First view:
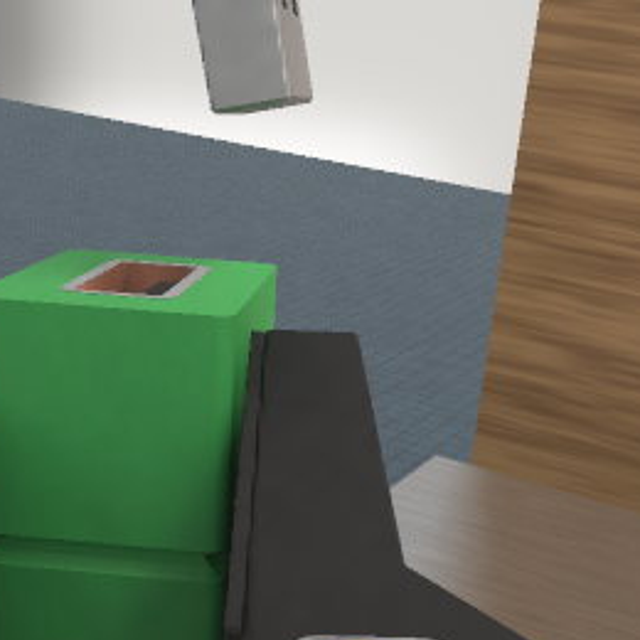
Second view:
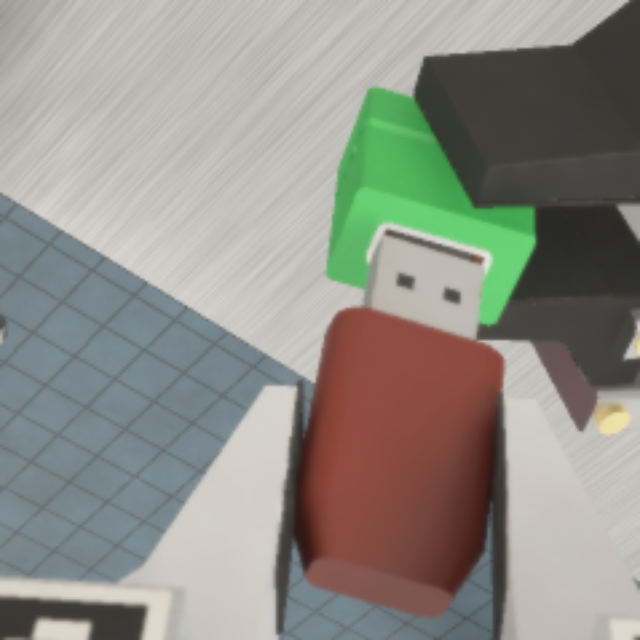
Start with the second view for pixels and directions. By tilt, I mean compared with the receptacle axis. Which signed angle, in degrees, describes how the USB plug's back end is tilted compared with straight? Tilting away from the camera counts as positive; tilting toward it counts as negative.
+12°
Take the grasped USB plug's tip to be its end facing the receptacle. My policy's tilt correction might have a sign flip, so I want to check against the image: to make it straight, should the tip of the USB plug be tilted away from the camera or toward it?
The tip should be tilted away from the camera.
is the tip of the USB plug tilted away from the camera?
no
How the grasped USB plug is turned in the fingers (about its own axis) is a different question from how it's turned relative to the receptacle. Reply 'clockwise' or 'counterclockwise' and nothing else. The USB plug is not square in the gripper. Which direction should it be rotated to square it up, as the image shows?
counterclockwise
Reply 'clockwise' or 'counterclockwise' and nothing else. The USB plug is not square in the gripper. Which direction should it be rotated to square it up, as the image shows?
counterclockwise
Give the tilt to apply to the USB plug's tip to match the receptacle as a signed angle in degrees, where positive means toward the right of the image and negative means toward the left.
-5°
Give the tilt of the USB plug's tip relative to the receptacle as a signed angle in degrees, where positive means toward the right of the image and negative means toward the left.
+5°
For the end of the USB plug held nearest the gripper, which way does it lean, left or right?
left
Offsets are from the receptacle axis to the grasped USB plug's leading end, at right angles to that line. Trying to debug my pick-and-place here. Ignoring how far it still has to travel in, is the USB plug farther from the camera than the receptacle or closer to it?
Closer
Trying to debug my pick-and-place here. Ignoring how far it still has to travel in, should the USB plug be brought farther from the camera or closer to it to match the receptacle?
Farther
